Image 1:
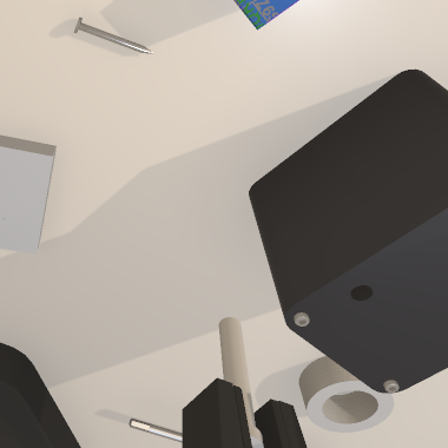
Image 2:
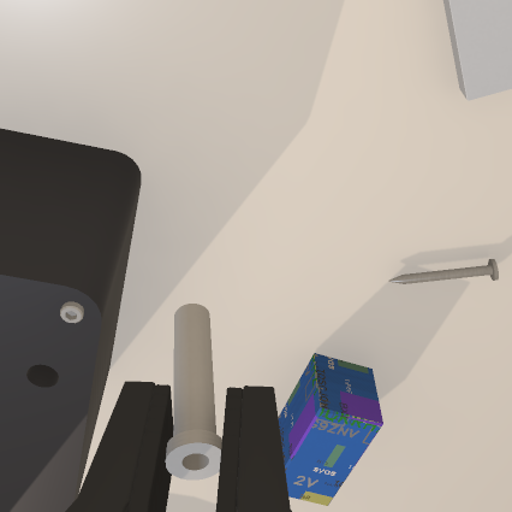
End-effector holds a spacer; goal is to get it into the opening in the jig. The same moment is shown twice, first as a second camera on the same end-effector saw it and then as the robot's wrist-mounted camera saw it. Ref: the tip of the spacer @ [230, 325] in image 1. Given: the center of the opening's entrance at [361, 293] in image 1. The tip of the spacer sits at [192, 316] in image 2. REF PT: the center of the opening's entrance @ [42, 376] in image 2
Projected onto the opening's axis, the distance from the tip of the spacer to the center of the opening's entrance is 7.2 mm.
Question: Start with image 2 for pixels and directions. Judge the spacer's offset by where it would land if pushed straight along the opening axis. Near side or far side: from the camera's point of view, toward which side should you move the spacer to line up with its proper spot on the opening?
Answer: Far side

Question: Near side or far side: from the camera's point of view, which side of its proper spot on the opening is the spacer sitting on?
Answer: Near side

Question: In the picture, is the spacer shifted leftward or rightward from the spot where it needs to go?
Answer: It's shifted rightward.

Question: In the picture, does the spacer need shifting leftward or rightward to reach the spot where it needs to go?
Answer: It needs shifting leftward.

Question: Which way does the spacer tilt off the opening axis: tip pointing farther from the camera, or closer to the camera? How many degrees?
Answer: 1° closer
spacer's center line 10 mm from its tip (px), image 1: [234, 364]
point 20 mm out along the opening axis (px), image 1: [400, 373]
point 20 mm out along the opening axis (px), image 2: [9, 468]
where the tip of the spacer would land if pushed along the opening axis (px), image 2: [195, 288]
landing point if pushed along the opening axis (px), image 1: [225, 299]
